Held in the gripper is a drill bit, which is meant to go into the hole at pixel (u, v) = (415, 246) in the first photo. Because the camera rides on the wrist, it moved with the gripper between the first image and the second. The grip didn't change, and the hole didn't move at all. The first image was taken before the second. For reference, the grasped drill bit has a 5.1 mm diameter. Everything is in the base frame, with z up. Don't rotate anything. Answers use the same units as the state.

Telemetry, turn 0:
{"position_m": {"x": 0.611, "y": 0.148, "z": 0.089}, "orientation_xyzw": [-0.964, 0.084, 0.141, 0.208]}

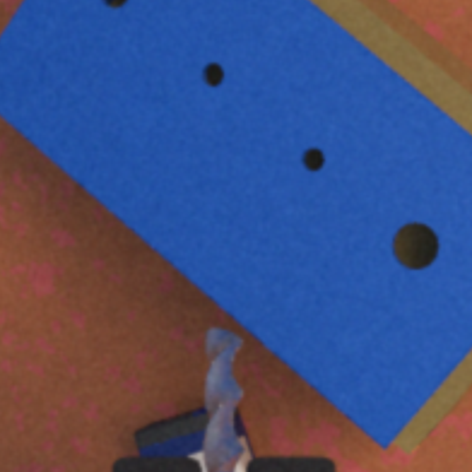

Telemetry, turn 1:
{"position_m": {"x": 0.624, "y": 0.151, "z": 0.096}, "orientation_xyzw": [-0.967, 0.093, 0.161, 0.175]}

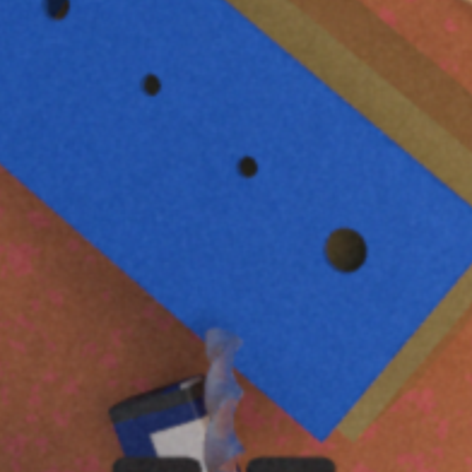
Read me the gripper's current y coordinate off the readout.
0.151
